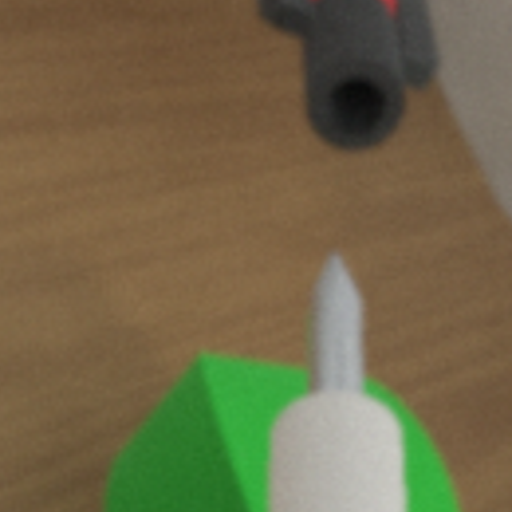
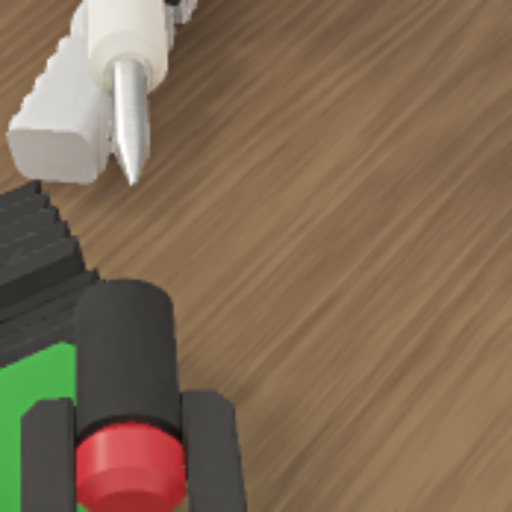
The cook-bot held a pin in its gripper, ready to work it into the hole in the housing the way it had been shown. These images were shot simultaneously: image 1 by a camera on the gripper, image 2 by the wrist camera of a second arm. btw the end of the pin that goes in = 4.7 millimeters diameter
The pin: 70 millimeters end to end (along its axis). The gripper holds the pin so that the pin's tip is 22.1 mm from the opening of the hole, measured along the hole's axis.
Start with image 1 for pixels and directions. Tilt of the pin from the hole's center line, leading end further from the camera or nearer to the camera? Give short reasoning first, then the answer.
Leading end at [333, 255]
30 mm back along its center line: [336, 487]
If it were straight, that would be at [349, 467]
The difference has a component of 18.8 px further from the camera
At about 9.4 px/mm, that's 18.8 / 9.4 = 2.0 mm
Its tail end leans asin(2.0 / 30) = 4° that way, so its leading end points nearer to the camera
Answer: Nearer
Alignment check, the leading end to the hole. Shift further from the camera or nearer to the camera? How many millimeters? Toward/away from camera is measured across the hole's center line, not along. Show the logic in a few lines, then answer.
Image 1: leading end at [333, 255], hole at [355, 106]
Image 2: leading end at [133, 185], hole at [124, 307]
Let g be the gap along the axis, d the offset away from image 1's camera, and s the offset to the right in image 1
s ≈ -3.5 mm
In image 1 it looks 12.7 mm out along the axis: 0.47 g + 0.88 d + 0.02 s = 12.7
In image 2 it looks 14.6 mm out along the axis: 0.78 g - 0.54 d + 0.32 s = 14.6
Solving: g = 22.0 mm, d = 2.7 mm
Answer: 2.7 mm nearer
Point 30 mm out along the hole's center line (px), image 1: [373, 275]
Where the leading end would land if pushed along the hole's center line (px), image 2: [140, 331]
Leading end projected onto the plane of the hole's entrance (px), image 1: [324, 135]
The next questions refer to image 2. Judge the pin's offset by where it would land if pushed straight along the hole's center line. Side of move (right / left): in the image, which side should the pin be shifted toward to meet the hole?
Left
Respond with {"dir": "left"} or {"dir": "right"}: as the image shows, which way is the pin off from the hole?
{"dir": "right"}
